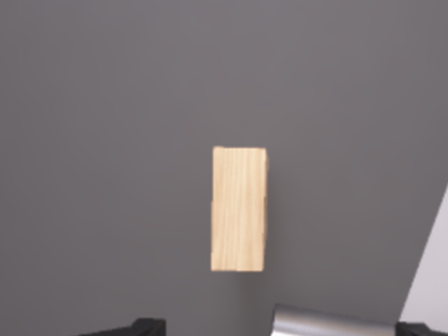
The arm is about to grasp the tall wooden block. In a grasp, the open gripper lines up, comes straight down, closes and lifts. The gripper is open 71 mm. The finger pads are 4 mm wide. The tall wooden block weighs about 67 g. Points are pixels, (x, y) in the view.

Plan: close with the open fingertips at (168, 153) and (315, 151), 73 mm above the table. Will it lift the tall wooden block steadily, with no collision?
Yes
